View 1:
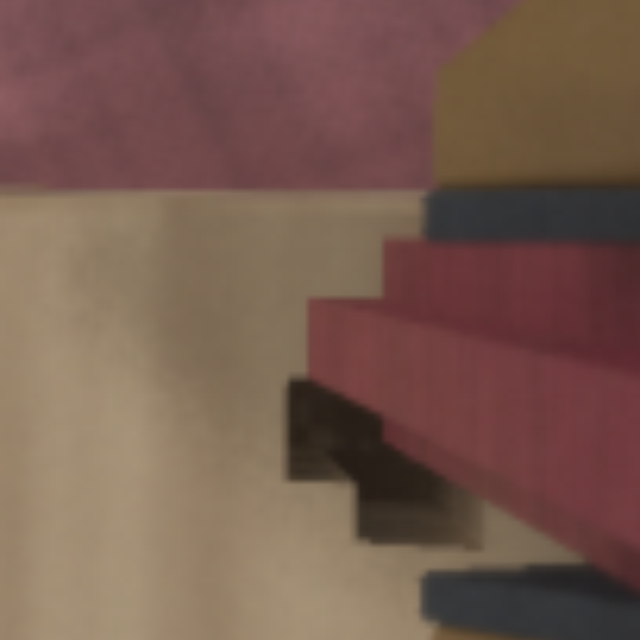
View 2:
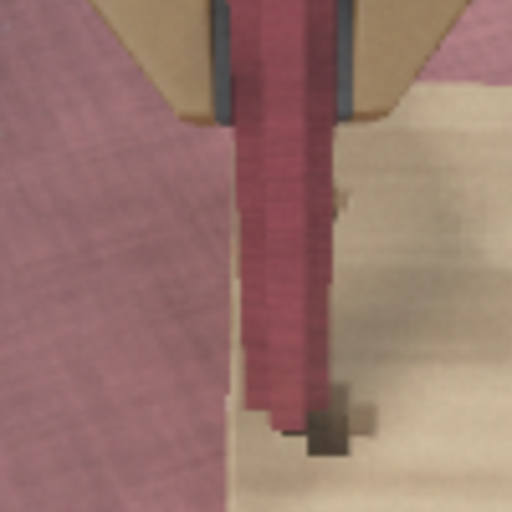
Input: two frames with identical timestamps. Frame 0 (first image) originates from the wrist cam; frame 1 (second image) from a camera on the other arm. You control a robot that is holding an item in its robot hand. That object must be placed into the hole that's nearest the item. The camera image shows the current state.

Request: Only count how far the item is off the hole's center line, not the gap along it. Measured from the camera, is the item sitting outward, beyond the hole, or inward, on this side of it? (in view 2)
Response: Inward
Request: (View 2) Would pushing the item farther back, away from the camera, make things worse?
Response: No
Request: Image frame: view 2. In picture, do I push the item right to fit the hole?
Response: Yes
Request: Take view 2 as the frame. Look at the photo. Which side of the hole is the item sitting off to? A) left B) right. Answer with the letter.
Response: A
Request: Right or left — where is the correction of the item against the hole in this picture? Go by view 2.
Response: Right
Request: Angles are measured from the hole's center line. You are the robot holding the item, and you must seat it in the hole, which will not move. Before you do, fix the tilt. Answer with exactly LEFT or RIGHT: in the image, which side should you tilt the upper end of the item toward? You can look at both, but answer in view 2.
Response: RIGHT
